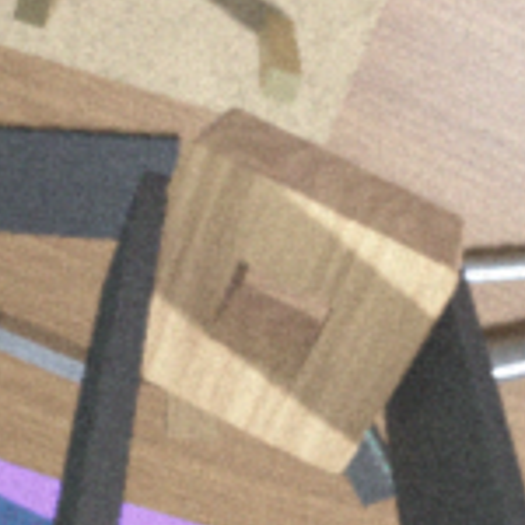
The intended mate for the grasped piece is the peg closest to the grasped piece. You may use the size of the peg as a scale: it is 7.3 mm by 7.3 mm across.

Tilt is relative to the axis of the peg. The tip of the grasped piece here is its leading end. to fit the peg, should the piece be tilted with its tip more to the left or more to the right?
left
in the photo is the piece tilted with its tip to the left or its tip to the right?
right
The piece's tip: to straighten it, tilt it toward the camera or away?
Toward, by 10°.
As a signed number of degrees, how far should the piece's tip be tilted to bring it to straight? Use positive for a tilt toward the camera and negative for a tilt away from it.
+10°
